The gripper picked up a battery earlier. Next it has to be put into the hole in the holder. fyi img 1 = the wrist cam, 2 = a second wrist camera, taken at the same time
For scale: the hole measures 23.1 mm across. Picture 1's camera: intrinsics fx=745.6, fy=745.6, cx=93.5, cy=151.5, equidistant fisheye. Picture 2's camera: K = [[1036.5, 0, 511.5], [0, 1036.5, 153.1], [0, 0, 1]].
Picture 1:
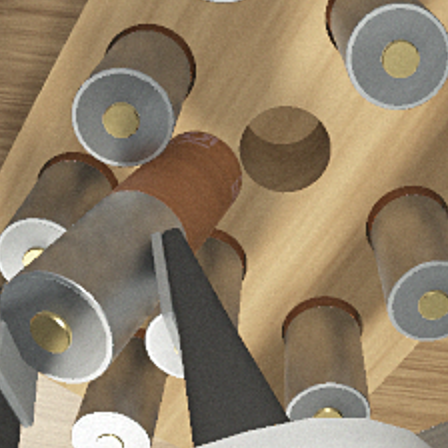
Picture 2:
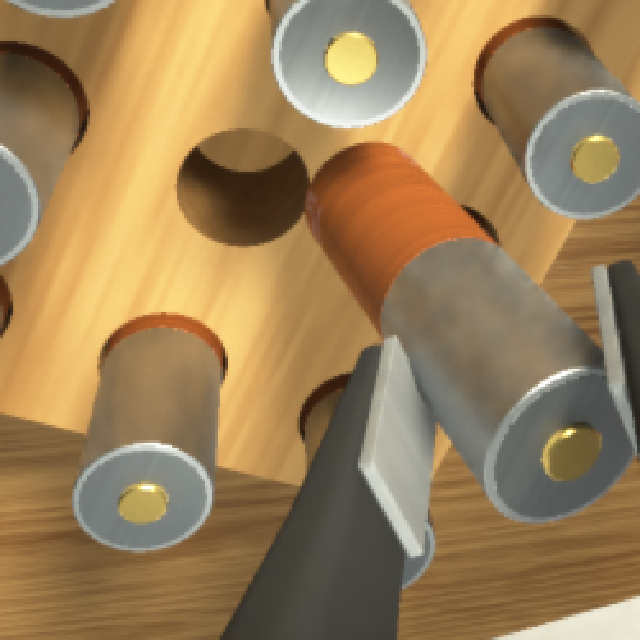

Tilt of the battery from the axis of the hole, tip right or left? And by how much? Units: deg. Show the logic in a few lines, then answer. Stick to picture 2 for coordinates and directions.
Tip at (364, 199)
50 mm back along its center line: (493, 355)
If it were straight, that would be at (400, 370)
The difference has a component of 95.2 px right
At about 7.85 px/mm, that's 95.2 / 7.85 = 12.1 mm
Its back end leans asin(12.1 / 50) = 14° that way, so its tip points left
=> left, 14°
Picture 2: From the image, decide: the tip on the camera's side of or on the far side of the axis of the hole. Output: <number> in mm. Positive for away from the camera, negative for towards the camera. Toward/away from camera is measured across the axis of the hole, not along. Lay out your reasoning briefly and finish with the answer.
Picture 2: tip at (364, 199), hole at (244, 188)
Picture 1: tip at (199, 173), hole at (285, 150)
Let g be the gap along the axis, d the offset away from picture 2's camera, and s the offset to the right in picture 2
s ≈ 20.2 mm
In picture 2 it looks 1.2 mm out along the axis: 0.42 g + 0.9 d - 0.12 s = 1.2
In picture 1 it looks 4.2 mm out along the axis: 0.37 g - 0.92 d - 0.14 s = 4.2
Solving: g = 13.4 mm, d = -2.2 mm
=> -2.2
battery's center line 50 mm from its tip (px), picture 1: (107, 272)
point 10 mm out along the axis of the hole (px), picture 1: (286, 165)
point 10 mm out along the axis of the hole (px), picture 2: (243, 213)
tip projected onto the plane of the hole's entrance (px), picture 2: (358, 167)
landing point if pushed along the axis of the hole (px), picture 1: (204, 151)
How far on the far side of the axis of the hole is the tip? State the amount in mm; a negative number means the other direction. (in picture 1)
2.2
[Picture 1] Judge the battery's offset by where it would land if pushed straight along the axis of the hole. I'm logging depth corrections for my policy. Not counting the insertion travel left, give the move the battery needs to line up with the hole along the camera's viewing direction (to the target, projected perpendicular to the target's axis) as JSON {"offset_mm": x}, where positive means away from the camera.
{"offset_mm": -2.2}
